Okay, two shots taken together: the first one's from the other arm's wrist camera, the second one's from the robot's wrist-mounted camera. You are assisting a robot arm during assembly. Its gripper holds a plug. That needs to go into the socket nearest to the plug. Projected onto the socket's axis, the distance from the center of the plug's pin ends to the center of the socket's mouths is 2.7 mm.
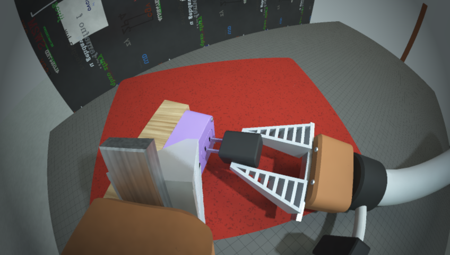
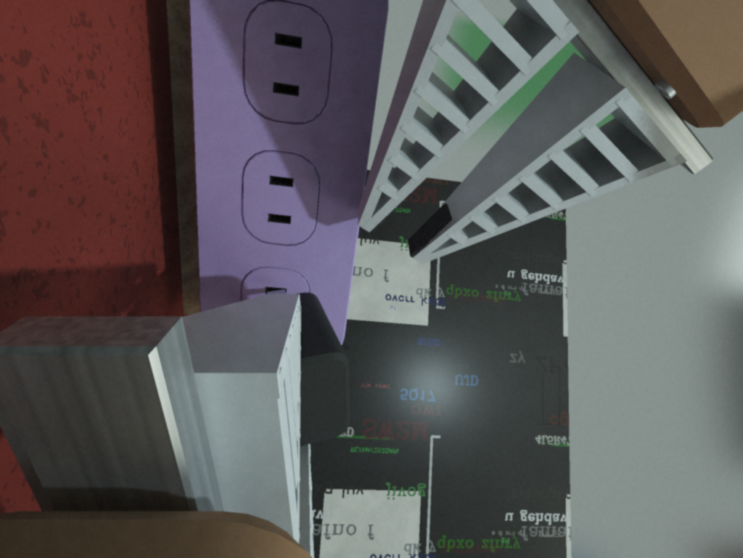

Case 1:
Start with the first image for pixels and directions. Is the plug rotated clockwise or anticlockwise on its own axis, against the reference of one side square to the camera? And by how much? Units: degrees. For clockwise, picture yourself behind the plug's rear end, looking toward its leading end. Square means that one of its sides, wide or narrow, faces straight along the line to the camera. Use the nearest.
Can't tell exactly from this view: probably between 51° clockwise and 15° clockwise. A closer look or another angle would help.

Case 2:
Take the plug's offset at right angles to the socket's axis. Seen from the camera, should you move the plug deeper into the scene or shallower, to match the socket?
Deeper

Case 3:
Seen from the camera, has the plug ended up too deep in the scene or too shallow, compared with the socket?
Too shallow

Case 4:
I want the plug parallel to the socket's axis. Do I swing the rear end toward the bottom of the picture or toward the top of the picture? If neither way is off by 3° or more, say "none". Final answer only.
down

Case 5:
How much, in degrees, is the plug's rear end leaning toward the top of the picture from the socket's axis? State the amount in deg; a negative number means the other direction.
7

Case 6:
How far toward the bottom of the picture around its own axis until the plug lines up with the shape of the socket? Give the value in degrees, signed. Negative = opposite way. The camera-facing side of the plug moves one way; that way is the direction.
-8

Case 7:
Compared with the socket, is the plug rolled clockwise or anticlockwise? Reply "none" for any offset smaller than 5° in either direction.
anticlockwise

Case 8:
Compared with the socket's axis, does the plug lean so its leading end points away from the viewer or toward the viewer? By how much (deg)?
away, 13°

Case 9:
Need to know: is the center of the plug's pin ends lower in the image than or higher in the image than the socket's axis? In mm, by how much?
0 mm

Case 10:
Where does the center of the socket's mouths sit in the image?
(207, 143)

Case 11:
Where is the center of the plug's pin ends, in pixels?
(209, 144)

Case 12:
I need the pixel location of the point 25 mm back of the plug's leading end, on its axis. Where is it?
(231, 147)

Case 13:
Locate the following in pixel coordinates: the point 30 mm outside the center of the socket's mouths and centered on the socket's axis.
(234, 151)

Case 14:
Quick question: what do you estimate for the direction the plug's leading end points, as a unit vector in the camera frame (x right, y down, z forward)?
[-0.92, -0.08, 0.39]

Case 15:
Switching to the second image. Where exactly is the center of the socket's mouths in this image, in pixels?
(275, 306)

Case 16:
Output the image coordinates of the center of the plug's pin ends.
(277, 307)

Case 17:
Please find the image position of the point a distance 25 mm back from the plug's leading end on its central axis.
(289, 344)

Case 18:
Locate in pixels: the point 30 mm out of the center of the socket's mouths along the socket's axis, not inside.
(263, 351)

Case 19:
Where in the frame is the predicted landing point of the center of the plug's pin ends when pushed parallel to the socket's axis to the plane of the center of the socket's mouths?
(278, 303)

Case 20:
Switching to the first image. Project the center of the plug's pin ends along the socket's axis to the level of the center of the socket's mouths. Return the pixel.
(207, 144)
